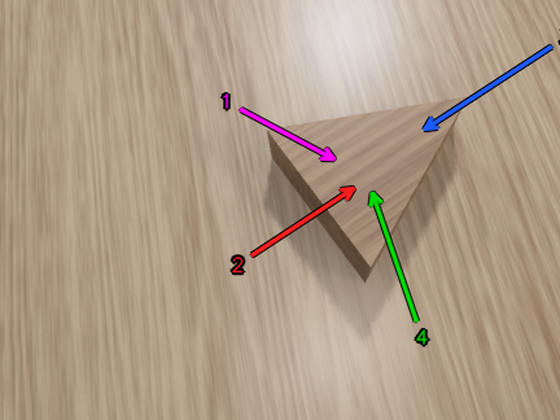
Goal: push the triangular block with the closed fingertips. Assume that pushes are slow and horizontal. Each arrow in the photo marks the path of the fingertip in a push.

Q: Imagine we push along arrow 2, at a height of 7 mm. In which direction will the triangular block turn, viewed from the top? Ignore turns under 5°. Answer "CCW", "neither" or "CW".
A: neither
